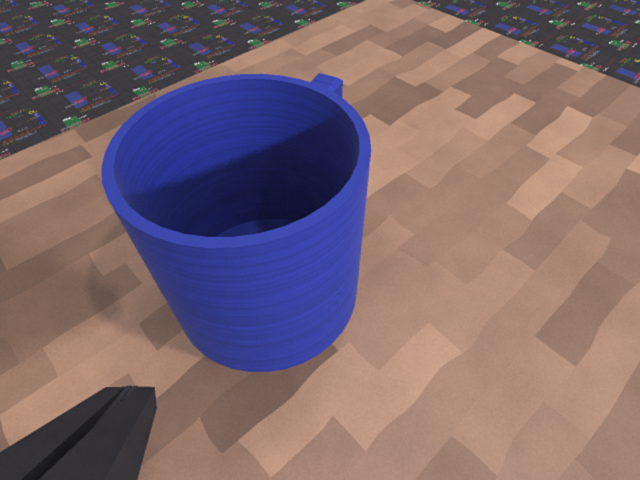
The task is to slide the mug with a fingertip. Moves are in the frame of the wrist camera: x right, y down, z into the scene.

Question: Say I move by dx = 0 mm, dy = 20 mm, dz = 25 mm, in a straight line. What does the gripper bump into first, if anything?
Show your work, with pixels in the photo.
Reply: Path of the gripper's tip: (133, 394) to (166, 425)
Height above the table: 41 mm to 9 mm
Nothing is in the way.
Answer: Nothing

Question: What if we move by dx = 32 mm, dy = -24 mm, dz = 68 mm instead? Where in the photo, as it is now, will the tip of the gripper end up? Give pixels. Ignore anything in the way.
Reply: (270, 285)
